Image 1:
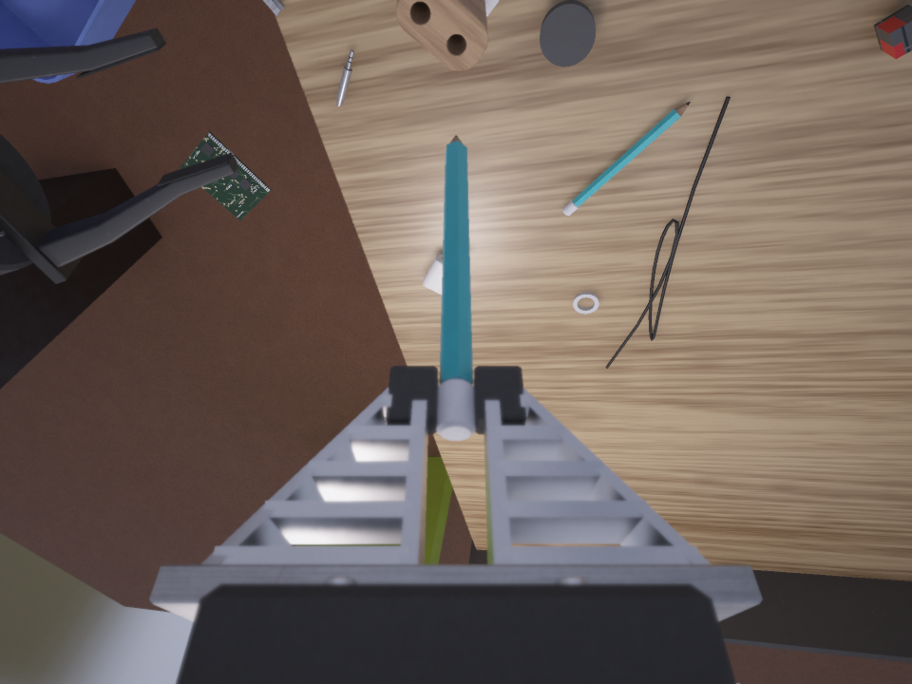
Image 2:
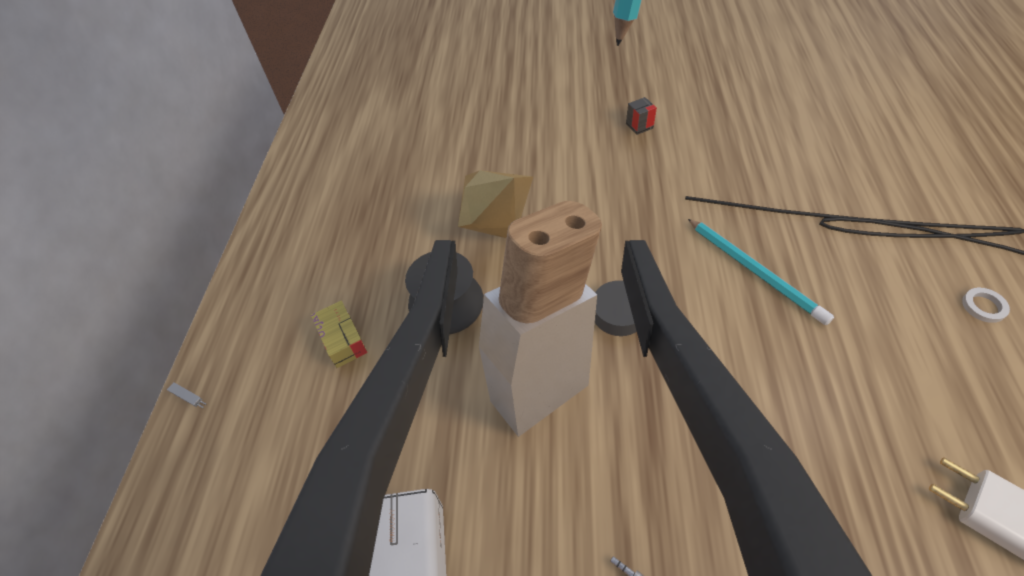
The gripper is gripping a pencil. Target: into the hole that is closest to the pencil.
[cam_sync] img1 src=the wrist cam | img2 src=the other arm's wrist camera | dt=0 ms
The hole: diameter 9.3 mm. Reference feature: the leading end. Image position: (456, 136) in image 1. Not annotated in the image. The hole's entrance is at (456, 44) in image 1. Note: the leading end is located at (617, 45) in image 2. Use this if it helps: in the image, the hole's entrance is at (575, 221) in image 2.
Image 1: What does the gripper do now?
It's lined up and straight, so slide it straight in.
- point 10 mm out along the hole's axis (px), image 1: (456, 53)
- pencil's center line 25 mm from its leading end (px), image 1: (456, 174)
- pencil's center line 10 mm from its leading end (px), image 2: (624, 16)
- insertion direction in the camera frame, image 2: [-0.11, 0.69, 0.71]
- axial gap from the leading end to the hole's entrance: 82.1 mm
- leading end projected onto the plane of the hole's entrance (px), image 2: (575, 222)
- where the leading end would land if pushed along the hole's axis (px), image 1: (456, 45)

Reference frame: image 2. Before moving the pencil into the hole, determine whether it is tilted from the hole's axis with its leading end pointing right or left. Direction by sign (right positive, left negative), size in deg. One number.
0

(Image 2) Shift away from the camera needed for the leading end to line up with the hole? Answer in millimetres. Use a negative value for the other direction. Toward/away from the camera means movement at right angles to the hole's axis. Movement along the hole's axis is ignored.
+0.3

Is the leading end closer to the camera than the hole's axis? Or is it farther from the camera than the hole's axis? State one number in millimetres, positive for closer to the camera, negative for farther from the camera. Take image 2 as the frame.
+0.3
